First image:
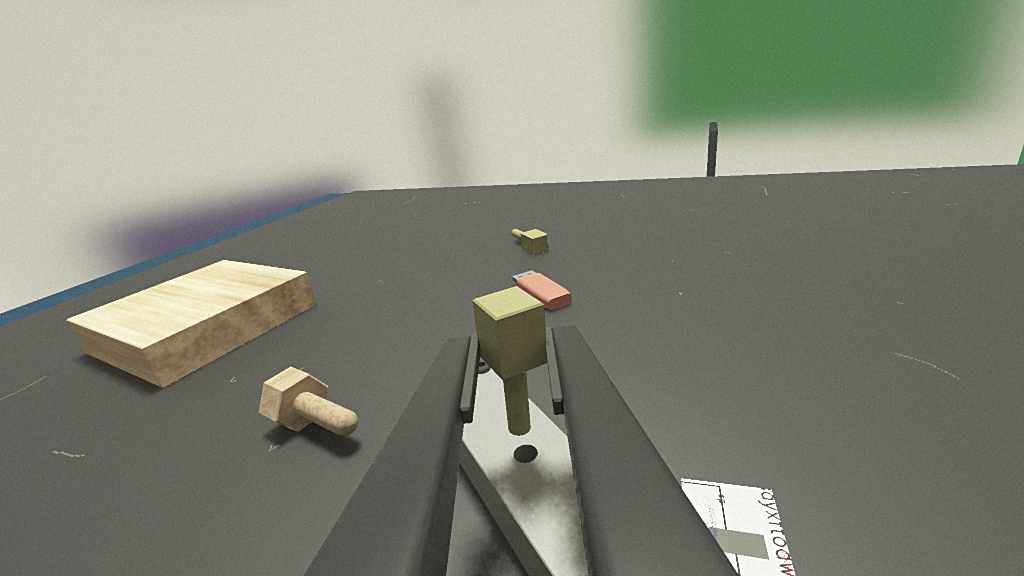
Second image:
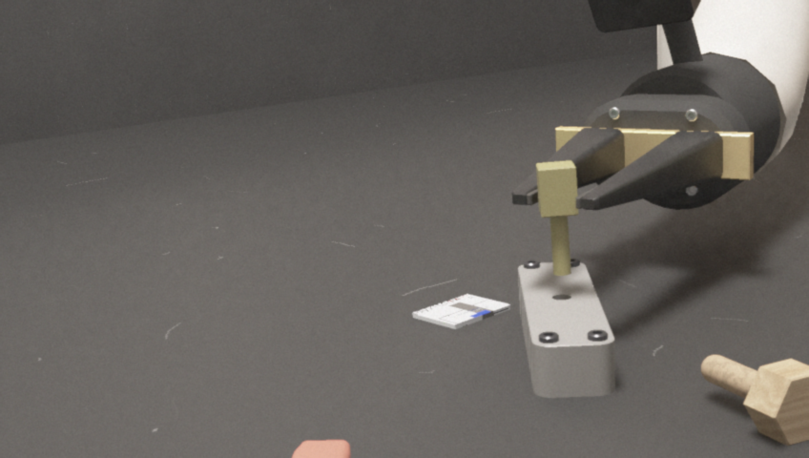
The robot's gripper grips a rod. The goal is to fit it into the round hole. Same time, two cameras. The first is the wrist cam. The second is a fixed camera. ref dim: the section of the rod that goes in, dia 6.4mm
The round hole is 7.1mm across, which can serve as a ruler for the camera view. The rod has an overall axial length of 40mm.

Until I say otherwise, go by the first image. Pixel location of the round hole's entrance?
(525, 453)
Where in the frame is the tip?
(519, 427)
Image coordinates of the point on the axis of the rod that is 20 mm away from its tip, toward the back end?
(513, 368)
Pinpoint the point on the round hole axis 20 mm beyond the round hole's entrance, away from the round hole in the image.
(517, 397)
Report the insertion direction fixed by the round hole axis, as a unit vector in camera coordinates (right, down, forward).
[0.12, 0.90, 0.41]
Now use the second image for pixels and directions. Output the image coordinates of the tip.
(562, 273)
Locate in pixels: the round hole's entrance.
(561, 297)
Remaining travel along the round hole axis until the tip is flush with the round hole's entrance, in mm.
9.3 mm
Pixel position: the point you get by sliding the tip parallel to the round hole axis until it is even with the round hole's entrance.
(563, 297)
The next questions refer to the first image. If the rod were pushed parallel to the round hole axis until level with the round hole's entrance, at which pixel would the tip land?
(523, 452)
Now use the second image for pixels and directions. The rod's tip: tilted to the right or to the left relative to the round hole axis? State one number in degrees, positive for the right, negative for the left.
2.0
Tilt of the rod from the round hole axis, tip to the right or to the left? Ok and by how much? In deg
right, 2.0 degrees
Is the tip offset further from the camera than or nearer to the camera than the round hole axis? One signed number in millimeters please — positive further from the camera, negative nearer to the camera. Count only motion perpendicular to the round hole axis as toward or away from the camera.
-0.7
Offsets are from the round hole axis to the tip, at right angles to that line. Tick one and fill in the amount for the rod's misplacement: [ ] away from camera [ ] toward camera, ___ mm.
Toward camera, 0.7 mm
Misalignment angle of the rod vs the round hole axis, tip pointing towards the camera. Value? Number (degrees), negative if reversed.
1.0
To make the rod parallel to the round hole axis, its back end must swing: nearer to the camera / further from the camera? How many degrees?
nearer, 1.0 degrees
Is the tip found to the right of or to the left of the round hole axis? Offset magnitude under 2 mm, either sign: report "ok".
ok
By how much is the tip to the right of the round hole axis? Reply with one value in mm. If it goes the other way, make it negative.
0.5
